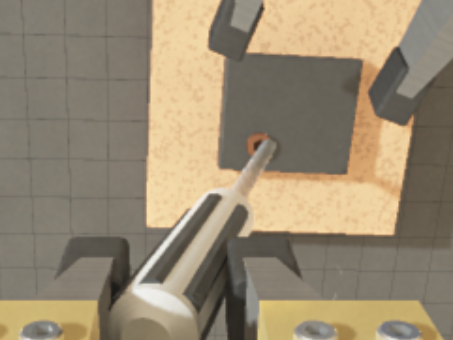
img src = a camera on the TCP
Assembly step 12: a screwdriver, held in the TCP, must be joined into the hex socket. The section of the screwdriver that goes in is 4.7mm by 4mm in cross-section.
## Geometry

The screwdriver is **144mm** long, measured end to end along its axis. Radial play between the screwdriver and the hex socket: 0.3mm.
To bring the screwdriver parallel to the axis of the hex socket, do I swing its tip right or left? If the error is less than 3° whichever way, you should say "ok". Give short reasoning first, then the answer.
Tip at [269, 145]
50 mm back along its center line: [246, 181]
If it were straight, that would be at [304, 179]
The difference has a component of 55.6 px left
At about 3.84 px/mm, that's 55.6 / 3.84 = 14.5 mm
Its tail end leans asin(14.5 / 50) = 17° that way, so its tip points right
Answer: left

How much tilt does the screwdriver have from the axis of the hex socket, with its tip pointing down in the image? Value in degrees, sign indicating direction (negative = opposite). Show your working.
Tip at [269, 145]
50 mm back along its center line: [246, 181]
If it were straight, that would be at [304, 179]
The difference has a component of 3.2 px down in the image
At about 3.82 px/mm, that's 3.2 / 3.82 = 0.8 mm
Its tail end leans asin(0.8 / 50) = 1° that way, so its tip points up in the image
Answer: -1

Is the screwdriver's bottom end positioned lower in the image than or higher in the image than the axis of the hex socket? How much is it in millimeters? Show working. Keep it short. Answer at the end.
Tip at [269, 145], hex socket at [260, 146]
Gap along the axis ≈ 23.9 mm
Pushed straight in, it lands at [257, 134]
Its miss has a component of 12.7 px up in the image
Scale that way ≈ 2.81 px/mm
Offset = 12.7 / 2.81 = 4.5 mm
Answer: higher, 4.5 mm

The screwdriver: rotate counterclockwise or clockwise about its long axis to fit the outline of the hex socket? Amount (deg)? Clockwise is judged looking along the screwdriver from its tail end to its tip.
Can't tell exactly from this view: probably between 9° clockwise and 25° counterclockwise. I'd look again from closer, or from another side.
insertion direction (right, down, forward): [-0.06, -0.36, 0.93]
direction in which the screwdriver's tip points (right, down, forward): [0.24, -0.37, 0.90]
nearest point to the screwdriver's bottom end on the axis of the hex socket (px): [272, 159]
